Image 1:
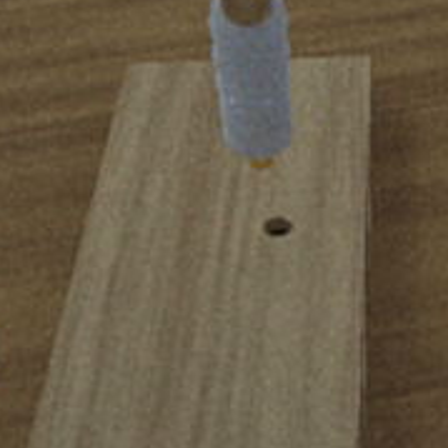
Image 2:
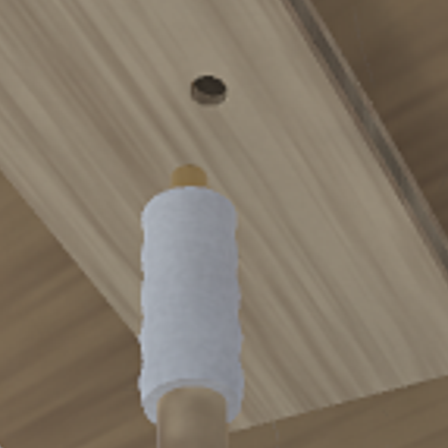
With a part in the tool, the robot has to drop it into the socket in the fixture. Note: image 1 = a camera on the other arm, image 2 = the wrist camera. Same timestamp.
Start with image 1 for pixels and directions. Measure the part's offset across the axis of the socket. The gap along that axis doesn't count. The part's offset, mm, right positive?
-1 mm
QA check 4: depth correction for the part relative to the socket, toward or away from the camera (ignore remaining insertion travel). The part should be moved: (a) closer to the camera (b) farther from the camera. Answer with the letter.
b
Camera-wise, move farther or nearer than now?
Farther
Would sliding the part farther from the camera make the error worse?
No
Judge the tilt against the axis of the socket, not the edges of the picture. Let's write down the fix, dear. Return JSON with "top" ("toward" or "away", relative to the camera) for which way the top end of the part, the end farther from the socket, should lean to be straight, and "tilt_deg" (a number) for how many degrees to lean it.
{"top": "away", "tilt_deg": 12}
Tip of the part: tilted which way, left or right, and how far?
3° to the left
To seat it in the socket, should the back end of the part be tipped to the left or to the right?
left
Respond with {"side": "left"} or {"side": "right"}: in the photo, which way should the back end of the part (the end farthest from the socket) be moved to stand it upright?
{"side": "left"}
